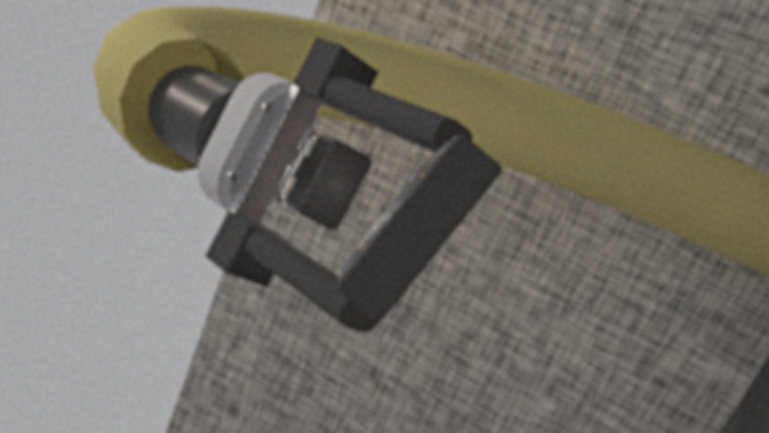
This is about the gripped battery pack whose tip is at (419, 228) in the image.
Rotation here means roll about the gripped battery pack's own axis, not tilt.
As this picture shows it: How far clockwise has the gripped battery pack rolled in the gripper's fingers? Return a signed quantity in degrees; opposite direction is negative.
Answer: 11

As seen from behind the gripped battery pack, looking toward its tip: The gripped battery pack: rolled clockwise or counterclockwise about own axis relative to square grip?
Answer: counterclockwise

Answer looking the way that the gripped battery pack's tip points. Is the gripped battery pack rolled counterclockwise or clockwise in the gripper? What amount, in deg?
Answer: counterclockwise, 11°
